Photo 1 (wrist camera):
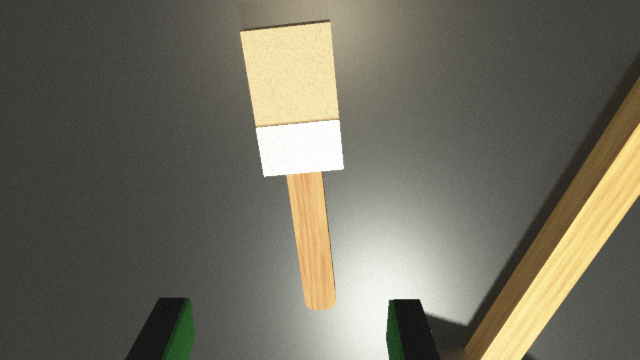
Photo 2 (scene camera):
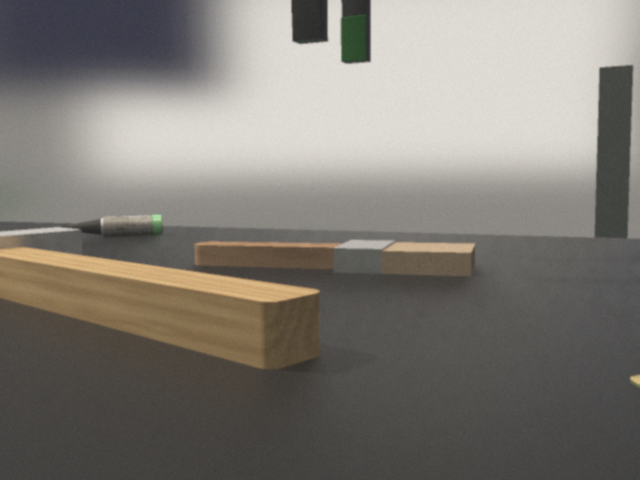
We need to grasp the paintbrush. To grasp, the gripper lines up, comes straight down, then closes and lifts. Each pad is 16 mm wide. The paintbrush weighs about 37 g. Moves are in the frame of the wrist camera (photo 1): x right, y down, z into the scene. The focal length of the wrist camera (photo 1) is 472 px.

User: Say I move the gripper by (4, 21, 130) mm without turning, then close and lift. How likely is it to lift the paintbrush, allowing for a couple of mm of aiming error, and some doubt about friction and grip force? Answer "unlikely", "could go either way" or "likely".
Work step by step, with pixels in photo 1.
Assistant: Open fingertips: (259, 288) and (362, 289)
Their height above the table: 8 mm
Way in: clear.
The fingers overlap it by 4 mm from their tips.
Width at the pads: 18 mm
Once gripped, the pads press on it head-on.
Weight: about 37 g
Center of mass: (303, 160), 81 mm horizontally from the middle of where it's gripped
The pads can hold that.
Answer: likely

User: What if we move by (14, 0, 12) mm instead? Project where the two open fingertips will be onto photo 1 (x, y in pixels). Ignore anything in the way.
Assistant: (244, 307) and (424, 308)
